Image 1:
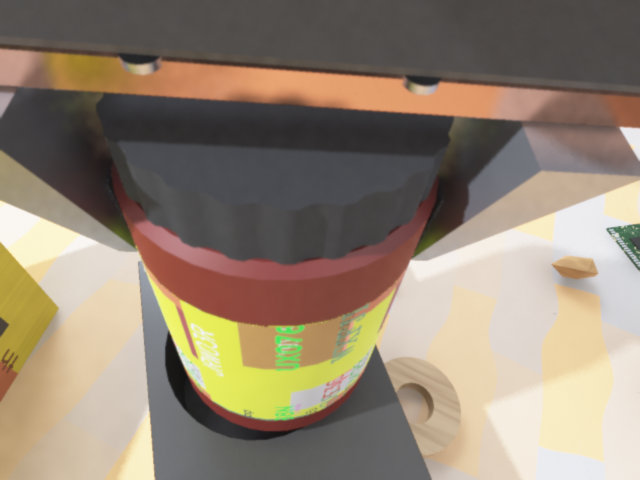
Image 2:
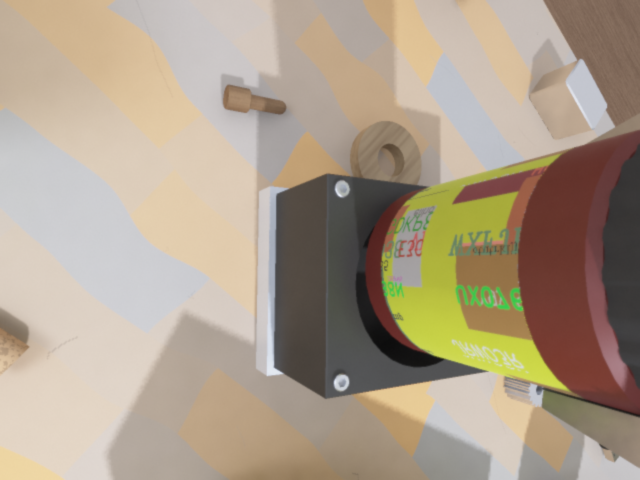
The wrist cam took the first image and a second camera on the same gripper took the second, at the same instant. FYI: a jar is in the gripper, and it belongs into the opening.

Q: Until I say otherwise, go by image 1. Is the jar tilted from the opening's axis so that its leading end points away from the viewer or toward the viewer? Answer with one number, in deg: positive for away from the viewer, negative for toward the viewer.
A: -4
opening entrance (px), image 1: (261,339)
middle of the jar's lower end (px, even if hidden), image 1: (278,336)
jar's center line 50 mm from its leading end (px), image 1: (279,249)
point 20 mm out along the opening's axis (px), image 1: (260,315)
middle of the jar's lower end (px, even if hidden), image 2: (432,269)
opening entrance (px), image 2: (424,283)
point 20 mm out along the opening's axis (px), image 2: (462,286)
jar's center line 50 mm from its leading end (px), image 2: (544,270)
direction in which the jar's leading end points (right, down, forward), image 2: [-0.42, 0.06, 0.91]
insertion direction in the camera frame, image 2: [-0.47, 0.05, 0.88]
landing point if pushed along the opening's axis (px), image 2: (427,269)
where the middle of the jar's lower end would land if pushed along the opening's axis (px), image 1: (277,339)

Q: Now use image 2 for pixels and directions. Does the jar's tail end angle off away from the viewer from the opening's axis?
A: no

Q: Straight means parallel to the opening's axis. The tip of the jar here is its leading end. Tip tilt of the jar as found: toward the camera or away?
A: As found, the tip is tilted 4° away from the camera.
